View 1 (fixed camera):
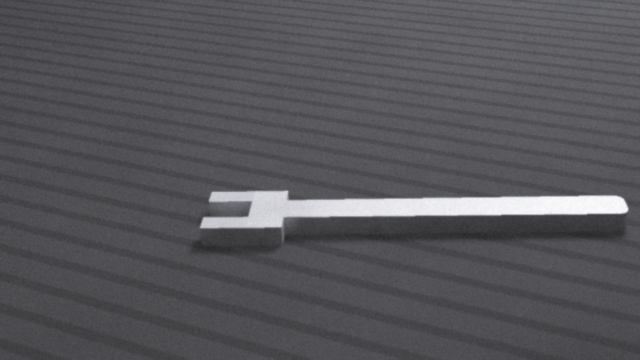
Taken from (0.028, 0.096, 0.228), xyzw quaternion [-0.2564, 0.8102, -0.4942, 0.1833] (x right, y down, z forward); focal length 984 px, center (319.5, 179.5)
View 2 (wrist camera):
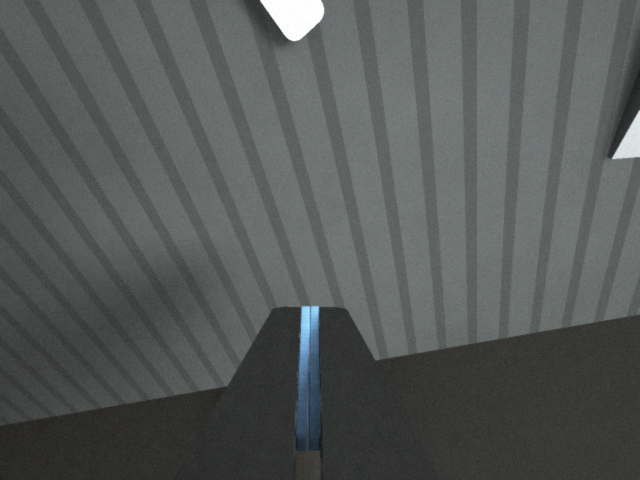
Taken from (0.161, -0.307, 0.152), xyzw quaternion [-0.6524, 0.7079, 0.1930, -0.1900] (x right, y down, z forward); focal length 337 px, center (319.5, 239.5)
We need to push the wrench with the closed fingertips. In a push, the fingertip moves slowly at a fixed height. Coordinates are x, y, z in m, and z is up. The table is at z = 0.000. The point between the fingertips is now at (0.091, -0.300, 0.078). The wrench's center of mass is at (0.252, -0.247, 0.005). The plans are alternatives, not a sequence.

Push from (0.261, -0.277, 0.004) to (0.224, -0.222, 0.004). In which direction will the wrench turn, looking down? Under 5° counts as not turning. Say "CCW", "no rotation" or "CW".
CW

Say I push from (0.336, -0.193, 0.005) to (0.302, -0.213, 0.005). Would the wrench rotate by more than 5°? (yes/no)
no

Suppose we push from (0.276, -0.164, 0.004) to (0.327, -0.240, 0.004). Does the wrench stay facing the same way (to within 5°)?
No.

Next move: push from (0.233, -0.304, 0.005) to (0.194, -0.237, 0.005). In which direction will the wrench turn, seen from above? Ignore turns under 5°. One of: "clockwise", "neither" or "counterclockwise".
clockwise

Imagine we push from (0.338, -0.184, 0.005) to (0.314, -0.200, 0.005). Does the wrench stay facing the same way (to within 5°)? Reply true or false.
true

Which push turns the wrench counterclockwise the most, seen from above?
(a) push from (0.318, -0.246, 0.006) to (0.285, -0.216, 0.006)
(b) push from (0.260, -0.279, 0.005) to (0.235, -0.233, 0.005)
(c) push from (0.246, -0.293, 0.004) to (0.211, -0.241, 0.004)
(a)
